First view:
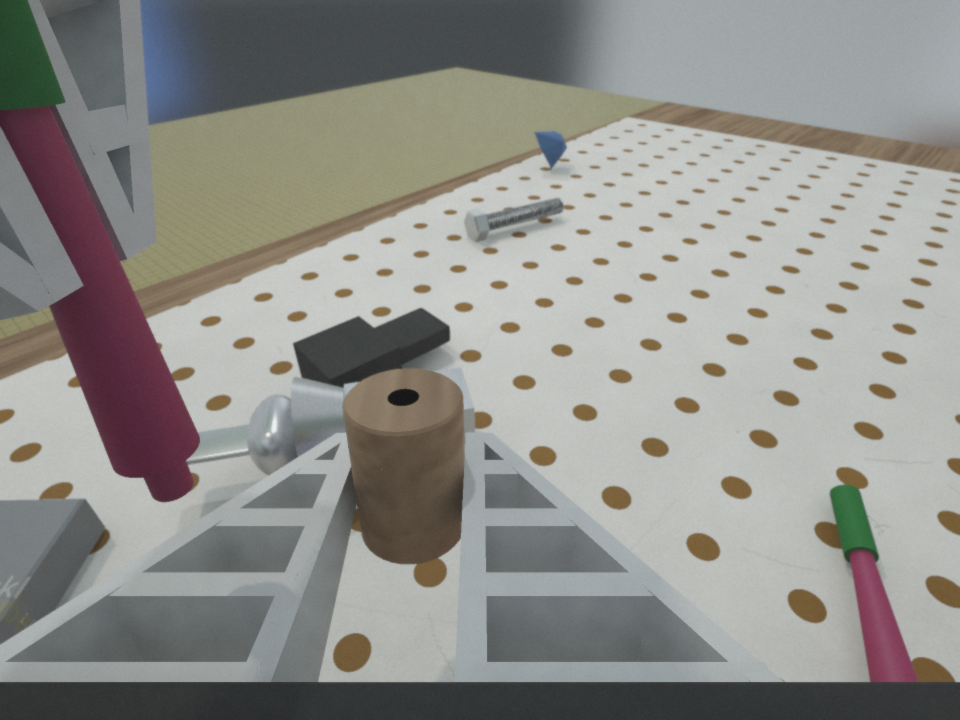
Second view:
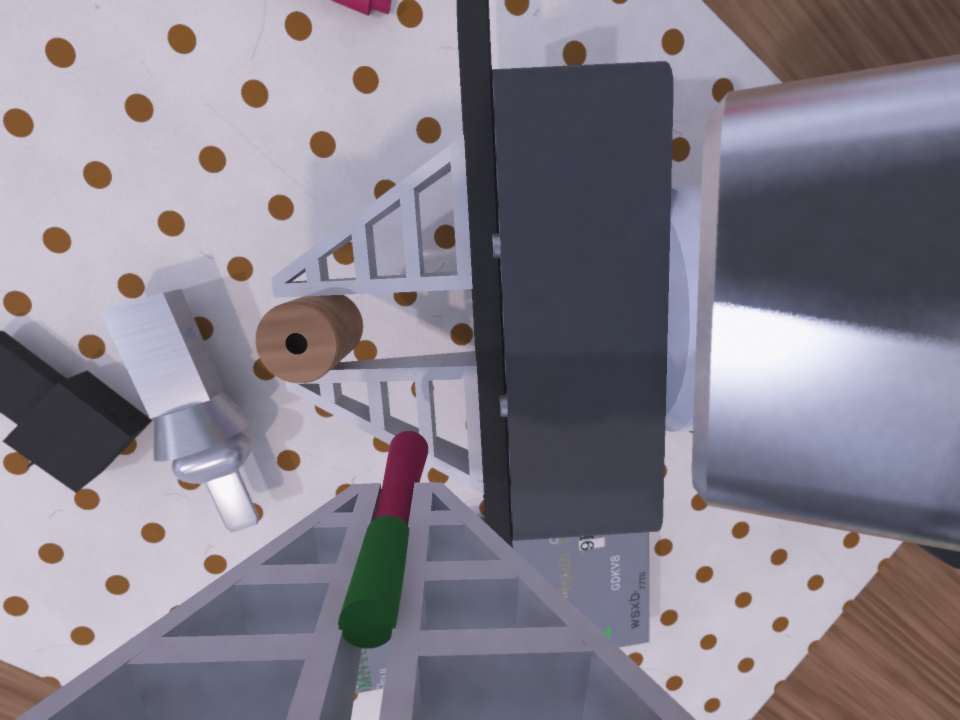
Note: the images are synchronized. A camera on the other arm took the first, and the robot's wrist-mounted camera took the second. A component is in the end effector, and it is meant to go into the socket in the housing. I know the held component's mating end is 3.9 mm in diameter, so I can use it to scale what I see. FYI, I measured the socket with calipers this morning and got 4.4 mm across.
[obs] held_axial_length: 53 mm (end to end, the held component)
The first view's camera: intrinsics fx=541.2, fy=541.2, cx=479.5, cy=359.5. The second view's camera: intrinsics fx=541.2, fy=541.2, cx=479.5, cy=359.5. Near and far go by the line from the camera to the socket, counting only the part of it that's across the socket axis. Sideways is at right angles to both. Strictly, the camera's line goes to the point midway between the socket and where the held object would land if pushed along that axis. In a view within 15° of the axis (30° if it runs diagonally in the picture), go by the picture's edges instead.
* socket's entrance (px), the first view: [403, 397]
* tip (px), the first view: [173, 488]
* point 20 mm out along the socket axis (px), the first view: [391, 258]
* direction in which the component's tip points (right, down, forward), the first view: [0.02, 0.86, 0.52]
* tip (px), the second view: [411, 439]
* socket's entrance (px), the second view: [296, 343]
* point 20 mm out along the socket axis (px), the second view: [256, 367]
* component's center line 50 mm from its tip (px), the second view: [371, 607]
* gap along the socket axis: 3.4 mm
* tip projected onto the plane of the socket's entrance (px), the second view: [413, 433]
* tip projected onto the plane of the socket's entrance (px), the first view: [182, 513]
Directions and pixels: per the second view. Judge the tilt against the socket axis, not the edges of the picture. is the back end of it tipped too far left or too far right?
right
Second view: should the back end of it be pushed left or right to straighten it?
left
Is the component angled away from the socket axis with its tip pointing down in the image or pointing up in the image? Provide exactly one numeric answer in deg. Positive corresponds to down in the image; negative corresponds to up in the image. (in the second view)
-1
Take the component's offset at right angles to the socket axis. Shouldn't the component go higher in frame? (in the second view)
Yes
